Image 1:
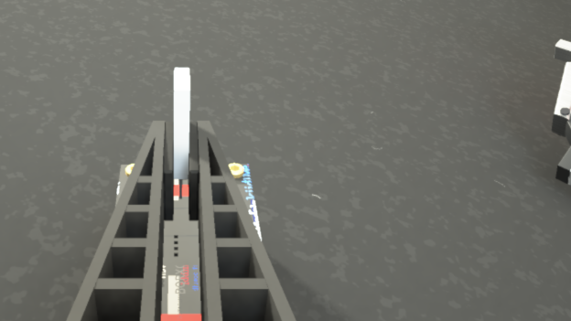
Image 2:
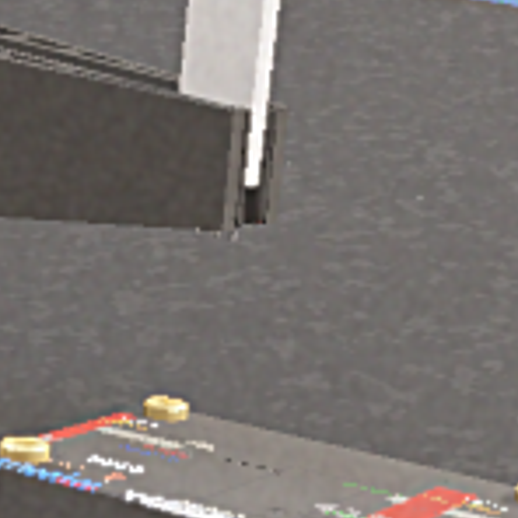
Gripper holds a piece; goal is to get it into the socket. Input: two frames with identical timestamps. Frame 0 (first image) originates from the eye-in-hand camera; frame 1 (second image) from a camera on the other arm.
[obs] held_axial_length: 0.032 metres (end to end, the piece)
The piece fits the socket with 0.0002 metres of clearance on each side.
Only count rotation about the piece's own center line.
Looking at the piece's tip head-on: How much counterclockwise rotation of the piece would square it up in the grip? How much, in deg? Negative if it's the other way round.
0
